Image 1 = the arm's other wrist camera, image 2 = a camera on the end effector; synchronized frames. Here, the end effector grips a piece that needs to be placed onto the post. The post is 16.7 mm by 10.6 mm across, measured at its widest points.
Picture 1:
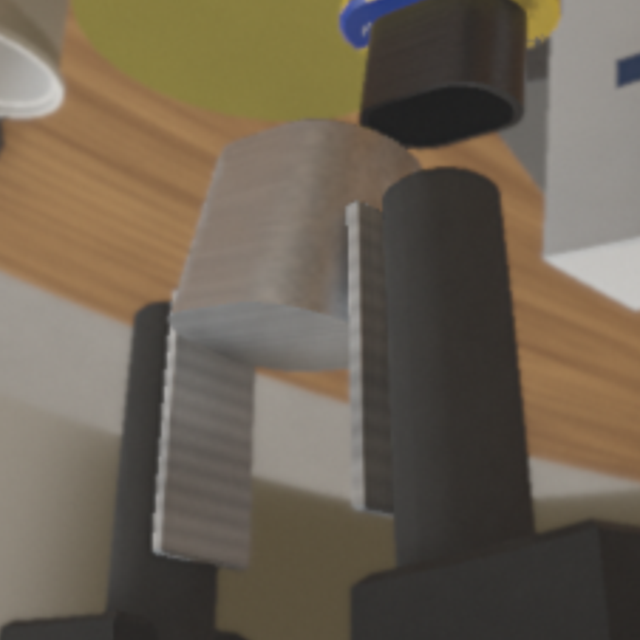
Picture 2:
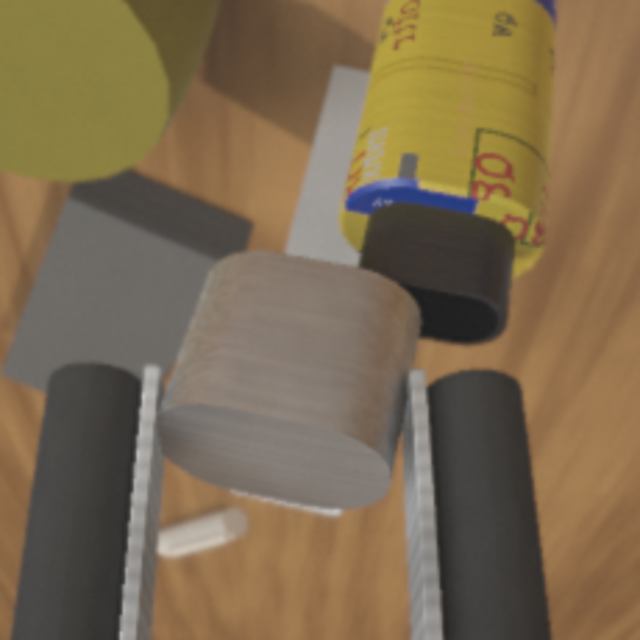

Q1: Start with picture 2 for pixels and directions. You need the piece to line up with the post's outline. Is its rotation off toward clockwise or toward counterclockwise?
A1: It's off toward counterclockwise.
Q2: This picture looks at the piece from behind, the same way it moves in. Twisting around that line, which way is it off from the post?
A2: Counterclockwise.
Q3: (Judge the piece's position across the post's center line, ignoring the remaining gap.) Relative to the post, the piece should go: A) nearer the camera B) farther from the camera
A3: B
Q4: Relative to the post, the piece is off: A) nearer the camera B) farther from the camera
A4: A
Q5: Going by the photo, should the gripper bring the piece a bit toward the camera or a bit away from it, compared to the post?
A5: A bit away from the camera, 4 mm.
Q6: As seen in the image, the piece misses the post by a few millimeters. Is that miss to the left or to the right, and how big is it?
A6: To the left, 12 mm
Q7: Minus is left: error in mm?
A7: -12 mm
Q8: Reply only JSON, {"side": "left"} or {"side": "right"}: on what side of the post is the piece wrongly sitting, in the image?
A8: {"side": "left"}
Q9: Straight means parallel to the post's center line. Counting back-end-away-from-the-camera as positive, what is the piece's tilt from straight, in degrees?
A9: -5 degrees
